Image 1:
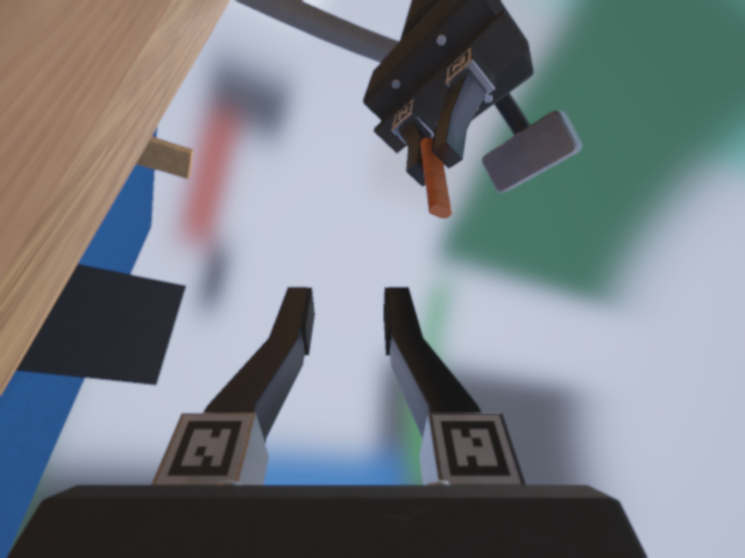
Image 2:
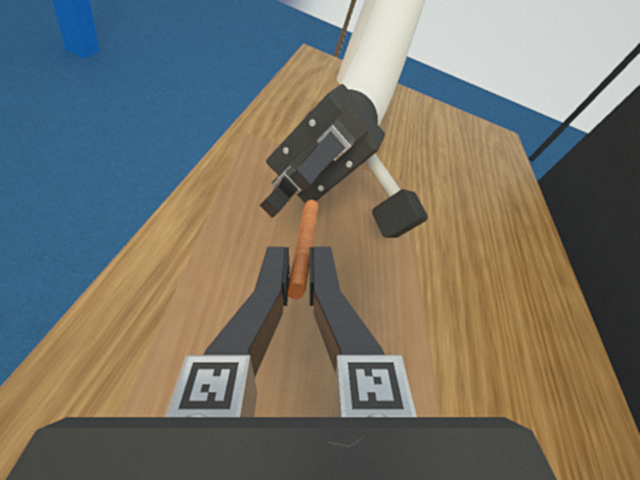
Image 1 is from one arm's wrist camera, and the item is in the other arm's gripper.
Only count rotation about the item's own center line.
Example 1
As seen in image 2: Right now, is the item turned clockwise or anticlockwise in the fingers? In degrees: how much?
17° clockwise
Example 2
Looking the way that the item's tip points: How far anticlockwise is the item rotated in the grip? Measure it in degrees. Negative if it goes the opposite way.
-17
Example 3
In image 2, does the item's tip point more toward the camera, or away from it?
away
